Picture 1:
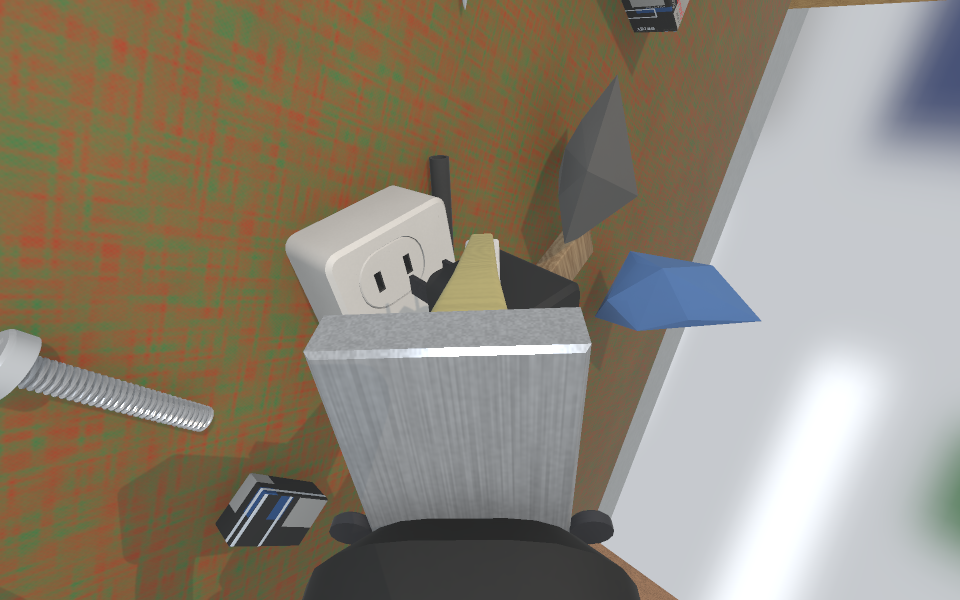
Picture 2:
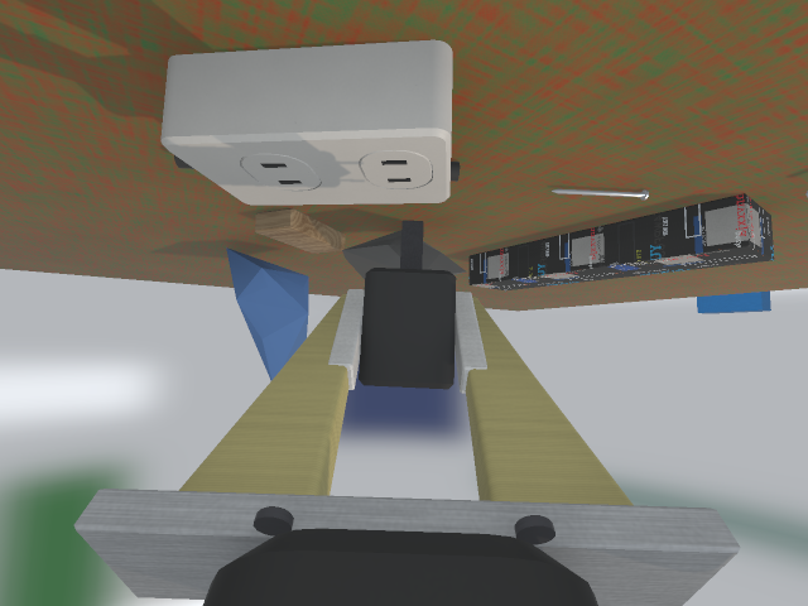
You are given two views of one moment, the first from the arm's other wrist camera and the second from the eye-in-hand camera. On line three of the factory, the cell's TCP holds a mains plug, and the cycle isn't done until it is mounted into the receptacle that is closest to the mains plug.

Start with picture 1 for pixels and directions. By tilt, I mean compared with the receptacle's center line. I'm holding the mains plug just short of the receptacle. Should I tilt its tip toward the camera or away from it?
Toward the camera.
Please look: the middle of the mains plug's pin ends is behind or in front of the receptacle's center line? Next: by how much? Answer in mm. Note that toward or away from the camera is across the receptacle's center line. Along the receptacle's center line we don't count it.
in front, 4.0 mm
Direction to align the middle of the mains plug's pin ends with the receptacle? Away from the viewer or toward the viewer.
away
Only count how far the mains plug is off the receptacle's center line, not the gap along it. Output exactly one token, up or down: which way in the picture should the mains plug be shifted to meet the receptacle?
down
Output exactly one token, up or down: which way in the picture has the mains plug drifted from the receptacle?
up
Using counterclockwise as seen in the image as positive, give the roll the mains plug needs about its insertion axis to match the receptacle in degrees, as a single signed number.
6
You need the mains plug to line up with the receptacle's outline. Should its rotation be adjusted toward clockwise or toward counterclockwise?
It should be adjusted toward counterclockwise.
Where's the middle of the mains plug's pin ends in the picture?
(428, 275)
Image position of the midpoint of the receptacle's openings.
(394, 272)
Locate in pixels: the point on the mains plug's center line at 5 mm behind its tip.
(438, 281)
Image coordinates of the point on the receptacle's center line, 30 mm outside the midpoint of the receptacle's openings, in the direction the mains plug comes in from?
(456, 301)
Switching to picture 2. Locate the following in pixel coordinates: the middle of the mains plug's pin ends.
(412, 229)
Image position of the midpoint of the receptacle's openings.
(396, 171)
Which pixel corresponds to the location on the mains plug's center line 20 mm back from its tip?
(410, 292)
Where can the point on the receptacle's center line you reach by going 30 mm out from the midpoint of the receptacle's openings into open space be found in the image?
(394, 265)
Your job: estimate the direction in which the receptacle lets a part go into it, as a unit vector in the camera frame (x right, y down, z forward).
[0.03, -0.99, 0.10]
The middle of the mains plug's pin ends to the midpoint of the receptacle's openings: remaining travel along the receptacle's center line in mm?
18.6 mm
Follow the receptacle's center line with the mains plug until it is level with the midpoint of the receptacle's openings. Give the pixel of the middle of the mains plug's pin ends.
(414, 171)
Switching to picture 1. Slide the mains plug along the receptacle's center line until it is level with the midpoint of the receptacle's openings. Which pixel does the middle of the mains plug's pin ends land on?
(390, 259)
